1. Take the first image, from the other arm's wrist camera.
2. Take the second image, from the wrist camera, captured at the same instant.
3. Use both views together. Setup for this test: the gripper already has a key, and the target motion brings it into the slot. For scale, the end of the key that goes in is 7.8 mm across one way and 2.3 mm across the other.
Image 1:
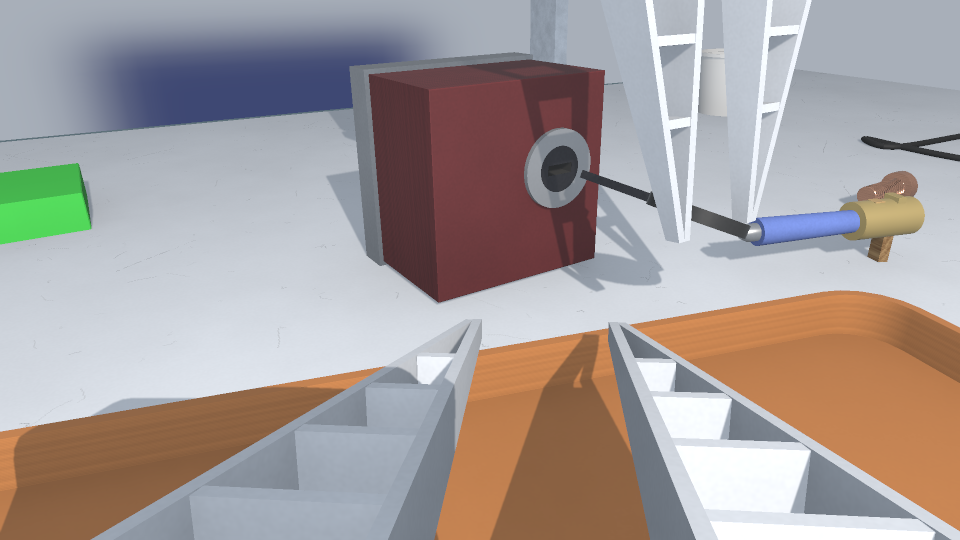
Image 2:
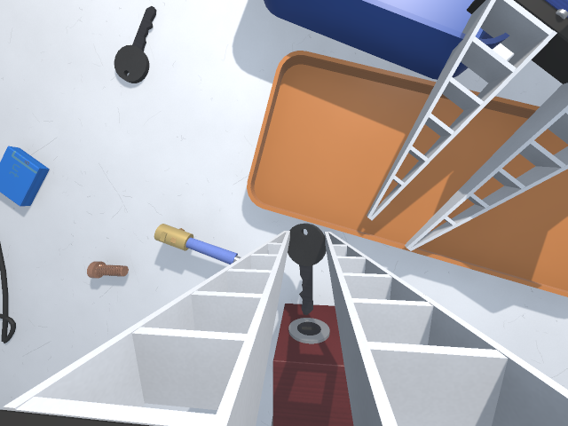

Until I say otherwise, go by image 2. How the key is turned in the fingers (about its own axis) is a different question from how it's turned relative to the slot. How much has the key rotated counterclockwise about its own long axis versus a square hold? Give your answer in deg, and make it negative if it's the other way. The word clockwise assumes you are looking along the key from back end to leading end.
-23

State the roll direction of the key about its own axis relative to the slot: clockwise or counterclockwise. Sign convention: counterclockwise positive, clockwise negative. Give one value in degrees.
-23

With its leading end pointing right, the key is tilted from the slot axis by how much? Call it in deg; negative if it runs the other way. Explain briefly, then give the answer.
Leading end at (306, 313)
50 mm back along its center line: (305, 227)
If it were straight, that would be at (307, 228)
The difference has a component of 2.0 px left
At about 1.79 px/mm, that's 2.0 / 1.79 = 1.1 mm
Its back end leans asin(1.1 / 50) = 1° that way, so its leading end points right
Answer: 1

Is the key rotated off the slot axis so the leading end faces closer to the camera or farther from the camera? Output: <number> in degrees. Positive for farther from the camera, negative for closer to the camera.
-1
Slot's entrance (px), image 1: (559, 169)
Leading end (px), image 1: (583, 174)
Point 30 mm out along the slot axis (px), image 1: (632, 193)
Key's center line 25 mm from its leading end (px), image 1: (649, 197)
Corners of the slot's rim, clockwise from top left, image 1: (548, 166), (571, 161), (570, 171), (547, 176)
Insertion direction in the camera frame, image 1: [-0.53, -0.33, 0.78]
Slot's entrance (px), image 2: (309, 328)
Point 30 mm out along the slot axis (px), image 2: (309, 278)
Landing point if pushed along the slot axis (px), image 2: (305, 328)
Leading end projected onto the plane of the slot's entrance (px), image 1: (564, 168)

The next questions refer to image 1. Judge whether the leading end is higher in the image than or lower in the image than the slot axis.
Higher

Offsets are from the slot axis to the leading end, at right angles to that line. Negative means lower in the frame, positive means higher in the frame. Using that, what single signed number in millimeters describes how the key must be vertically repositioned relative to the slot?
-0.8 mm

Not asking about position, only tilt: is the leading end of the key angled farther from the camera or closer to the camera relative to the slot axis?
Closer

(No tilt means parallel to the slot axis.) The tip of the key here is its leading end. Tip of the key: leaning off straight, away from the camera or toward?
Toward
